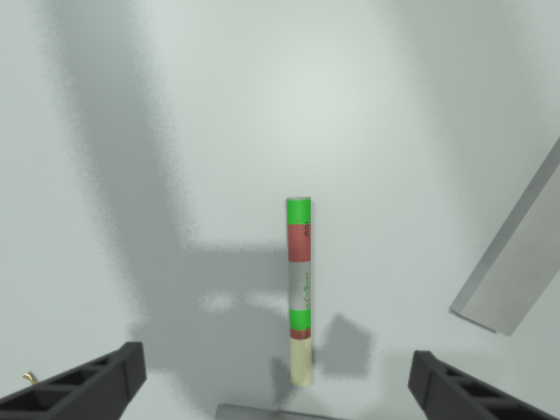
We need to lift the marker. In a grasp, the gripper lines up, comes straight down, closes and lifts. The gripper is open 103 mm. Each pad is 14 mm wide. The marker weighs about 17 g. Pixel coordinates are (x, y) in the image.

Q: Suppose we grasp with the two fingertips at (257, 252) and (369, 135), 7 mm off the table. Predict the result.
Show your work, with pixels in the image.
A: Way in: clear.
The fingers overlap it by 9 mm from their tips.
They meet a corner or a slope.
That's too steep for friction to hold.
Answer: It slips out as the fingers close.
